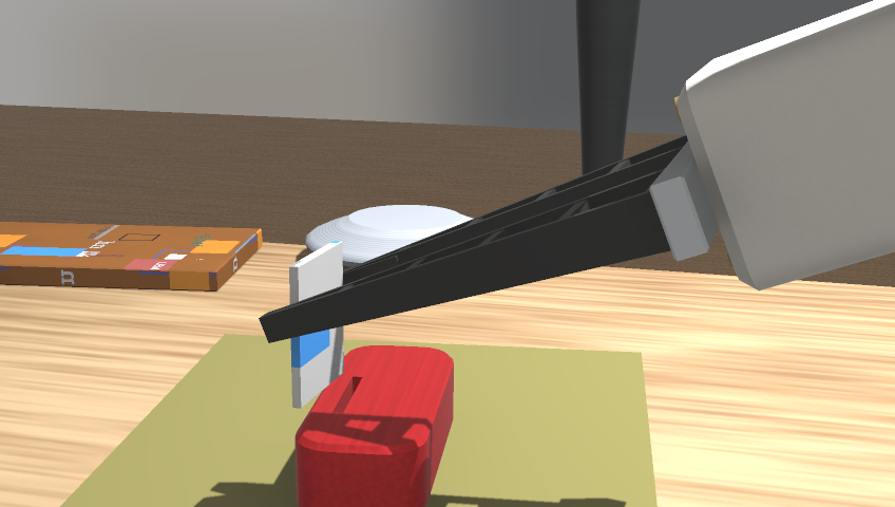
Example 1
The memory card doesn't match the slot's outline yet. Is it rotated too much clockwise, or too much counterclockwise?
It's rotated too much clockwise.
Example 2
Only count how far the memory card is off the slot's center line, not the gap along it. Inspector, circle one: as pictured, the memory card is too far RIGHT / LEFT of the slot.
Left
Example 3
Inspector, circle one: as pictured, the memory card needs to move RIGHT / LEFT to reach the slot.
Right
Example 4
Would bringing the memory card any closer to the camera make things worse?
Yes
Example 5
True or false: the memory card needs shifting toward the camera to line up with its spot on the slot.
False
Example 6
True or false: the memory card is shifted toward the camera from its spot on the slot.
True
